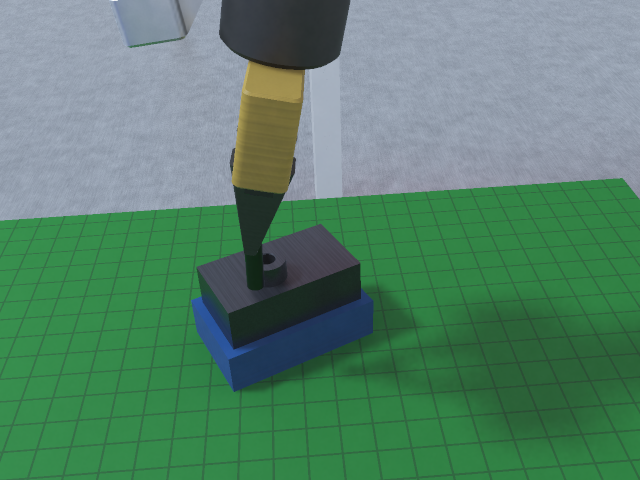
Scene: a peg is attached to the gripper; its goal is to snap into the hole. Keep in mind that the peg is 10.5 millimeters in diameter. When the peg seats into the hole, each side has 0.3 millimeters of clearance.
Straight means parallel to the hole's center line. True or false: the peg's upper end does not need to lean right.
true

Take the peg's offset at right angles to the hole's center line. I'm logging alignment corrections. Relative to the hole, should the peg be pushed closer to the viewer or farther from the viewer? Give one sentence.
It should be pushed farther from the viewer.

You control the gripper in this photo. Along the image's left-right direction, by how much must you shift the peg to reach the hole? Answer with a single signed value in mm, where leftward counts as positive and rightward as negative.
-8.5 mm

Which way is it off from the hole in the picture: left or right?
Left

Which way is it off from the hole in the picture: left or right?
Left
